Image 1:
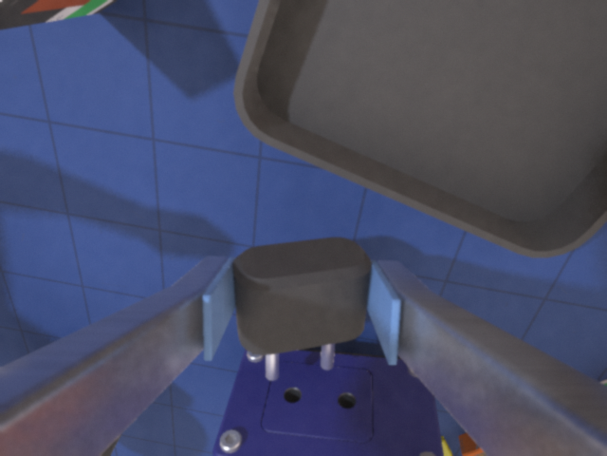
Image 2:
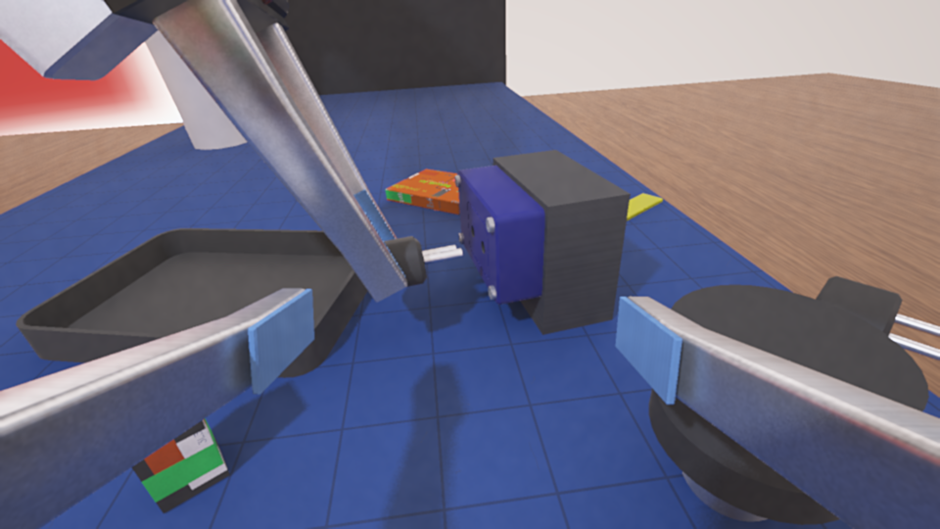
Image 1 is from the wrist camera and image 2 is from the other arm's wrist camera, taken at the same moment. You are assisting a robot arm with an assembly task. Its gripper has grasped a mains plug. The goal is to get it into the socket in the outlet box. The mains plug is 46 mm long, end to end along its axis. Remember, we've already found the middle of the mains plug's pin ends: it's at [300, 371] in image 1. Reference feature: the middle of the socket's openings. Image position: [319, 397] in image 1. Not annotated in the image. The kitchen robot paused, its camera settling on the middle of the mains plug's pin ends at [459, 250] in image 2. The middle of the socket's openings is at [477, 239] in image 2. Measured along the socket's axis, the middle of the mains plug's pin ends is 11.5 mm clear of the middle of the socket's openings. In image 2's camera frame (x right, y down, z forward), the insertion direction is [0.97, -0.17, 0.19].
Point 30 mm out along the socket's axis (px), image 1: [319, 335]
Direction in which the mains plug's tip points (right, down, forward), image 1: [-0.02, 0.87, 0.49]
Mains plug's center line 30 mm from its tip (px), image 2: [399, 262]
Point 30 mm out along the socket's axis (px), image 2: [420, 248]
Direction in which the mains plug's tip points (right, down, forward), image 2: [0.97, -0.19, 0.15]
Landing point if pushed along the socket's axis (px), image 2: [481, 246]
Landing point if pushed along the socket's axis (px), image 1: [300, 393]

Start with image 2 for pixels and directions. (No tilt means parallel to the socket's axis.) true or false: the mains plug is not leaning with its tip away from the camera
true

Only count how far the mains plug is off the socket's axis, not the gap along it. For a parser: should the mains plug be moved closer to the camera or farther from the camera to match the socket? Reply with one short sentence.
It should be moved farther from the camera.

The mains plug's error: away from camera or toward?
Toward the camera.

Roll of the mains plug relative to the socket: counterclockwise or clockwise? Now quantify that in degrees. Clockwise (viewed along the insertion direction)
Counterclockwise, 22.0 degrees

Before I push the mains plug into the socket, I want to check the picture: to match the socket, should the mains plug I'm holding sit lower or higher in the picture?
higher

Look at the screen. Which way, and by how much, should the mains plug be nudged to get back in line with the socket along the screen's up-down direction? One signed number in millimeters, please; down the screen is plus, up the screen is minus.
-4.2 mm

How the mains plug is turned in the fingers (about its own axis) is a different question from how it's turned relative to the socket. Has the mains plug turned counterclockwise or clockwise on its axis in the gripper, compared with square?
Counterclockwise

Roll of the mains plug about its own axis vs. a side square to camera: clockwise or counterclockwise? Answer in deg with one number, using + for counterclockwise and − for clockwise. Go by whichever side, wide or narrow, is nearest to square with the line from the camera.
-7.0
